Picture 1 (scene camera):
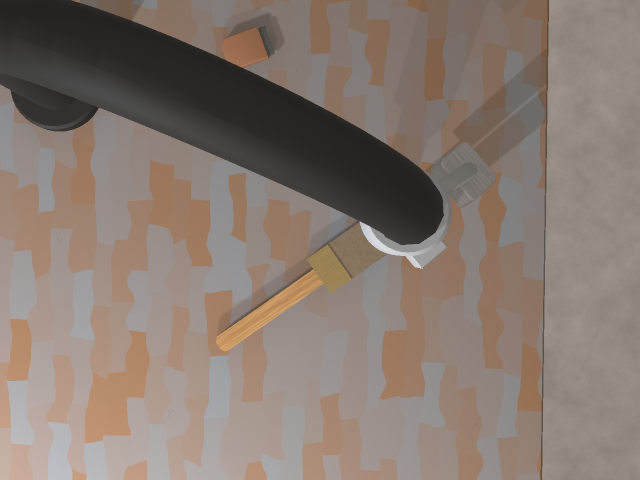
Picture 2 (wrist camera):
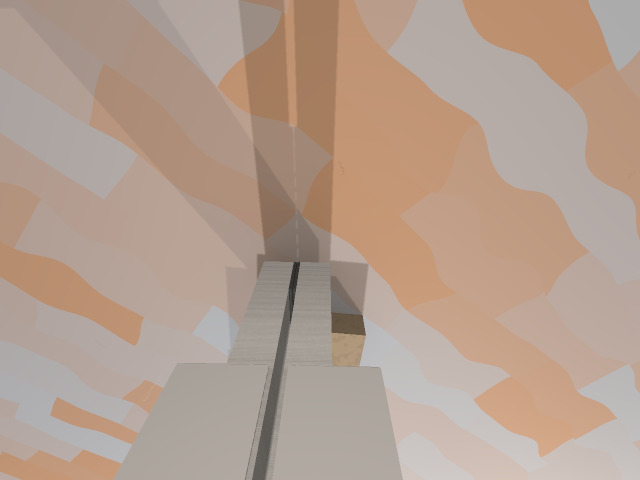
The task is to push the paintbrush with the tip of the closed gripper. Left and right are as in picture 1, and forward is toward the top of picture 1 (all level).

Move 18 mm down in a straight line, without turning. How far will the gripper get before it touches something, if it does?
About 4 mm
